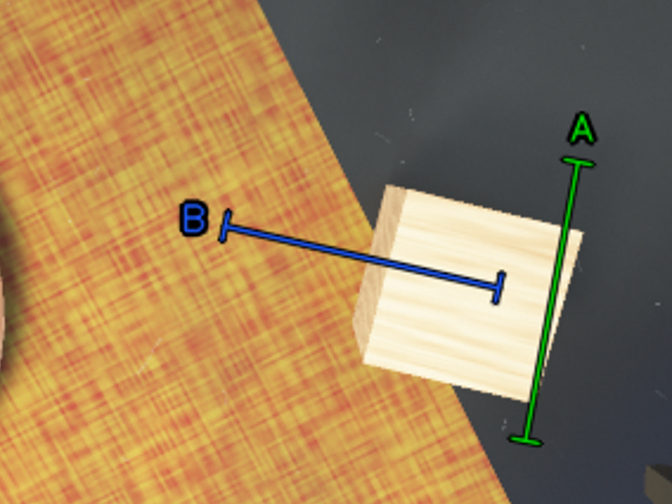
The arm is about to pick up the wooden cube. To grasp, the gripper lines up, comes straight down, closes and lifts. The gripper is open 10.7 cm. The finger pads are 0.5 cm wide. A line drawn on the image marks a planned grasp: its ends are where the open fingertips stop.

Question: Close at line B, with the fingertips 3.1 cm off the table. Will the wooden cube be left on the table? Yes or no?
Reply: Yes
